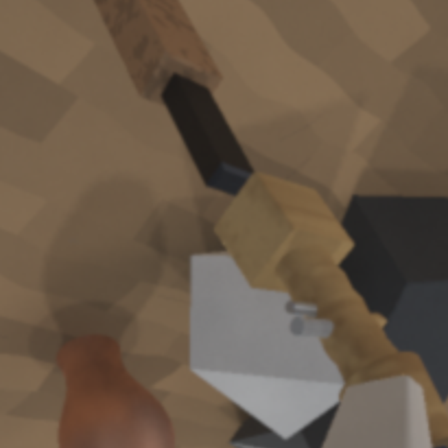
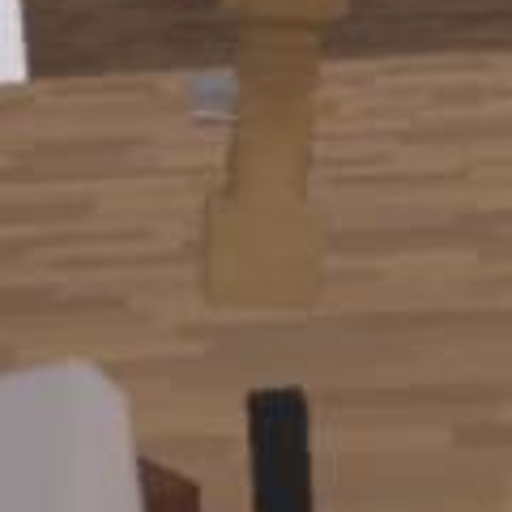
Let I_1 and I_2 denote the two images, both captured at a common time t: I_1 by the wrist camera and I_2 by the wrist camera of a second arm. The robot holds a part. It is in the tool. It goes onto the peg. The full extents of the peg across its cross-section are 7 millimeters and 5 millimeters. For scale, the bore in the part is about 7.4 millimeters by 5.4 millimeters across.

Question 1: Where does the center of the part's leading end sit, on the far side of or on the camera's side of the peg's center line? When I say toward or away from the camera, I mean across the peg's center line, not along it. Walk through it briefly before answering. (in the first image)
The first image: leading end at (265,208), peg at (233,183)
The second image: leading end at (255,294), peg at (276,393)
Let g be the gap along the axis, d the offset away from the first image's camera, and s the offset to the right in the first image
s ≈ 2.7 mm
In the first image it looks 5.2 mm out along the axis: 0.68 g + 0.73 d - 0.01 s = 5.2
In the second image it looks 12.1 mm out along the axis: 0.94 g - 0.16 d + 0.3 s = 12.1
Solving: g = 11.4 mm, d = -3.5 mm
Final answer: Camera's side
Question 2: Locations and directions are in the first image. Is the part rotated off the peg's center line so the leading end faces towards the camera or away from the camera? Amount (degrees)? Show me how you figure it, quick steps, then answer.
If it were straight, the part would be seen about 46° from end-on
It's seen about 53° from end-on
Its tail end leans 53 - 46 = 7° away from the camera, so its leading end points towards the camera
Final answer: Towards, 7°
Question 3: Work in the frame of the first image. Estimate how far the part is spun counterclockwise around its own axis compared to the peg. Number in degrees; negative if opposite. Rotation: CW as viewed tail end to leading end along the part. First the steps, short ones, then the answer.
Across its leading end, its midline runs from (245,236) to (287,179)
Matched to the peg, that would run from (245,236) to (286,179)
So it's rolled about 1° clockwise
Final answer: -1
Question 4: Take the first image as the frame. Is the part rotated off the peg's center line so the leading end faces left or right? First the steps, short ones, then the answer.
Leading end at (265,208)
30 mm back along its center line: (367,359)
If it were straight, that would be at (346,356)
The difference has a component of 17.7 px right
At about 7.32 px/mm, that's 17.7 / 7.32 = 2.4 mm
Its tail end leans asin(2.4 / 30) = 5° that way, so its leading end points left
Final answer: Left
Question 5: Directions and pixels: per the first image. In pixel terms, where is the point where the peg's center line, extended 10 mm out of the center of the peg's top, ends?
(254,225)
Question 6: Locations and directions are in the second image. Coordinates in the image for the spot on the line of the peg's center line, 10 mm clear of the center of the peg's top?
(271,314)
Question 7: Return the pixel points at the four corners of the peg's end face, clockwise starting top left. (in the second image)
(251,390), (296,386), (300,395), (255,400)
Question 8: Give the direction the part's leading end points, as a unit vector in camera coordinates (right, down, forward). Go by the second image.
[-0.07, 0.92, 0.37]
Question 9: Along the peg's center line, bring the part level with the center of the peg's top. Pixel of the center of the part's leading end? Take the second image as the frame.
(260,383)
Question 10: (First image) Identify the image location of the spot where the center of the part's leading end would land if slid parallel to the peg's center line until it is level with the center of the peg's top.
(239,161)
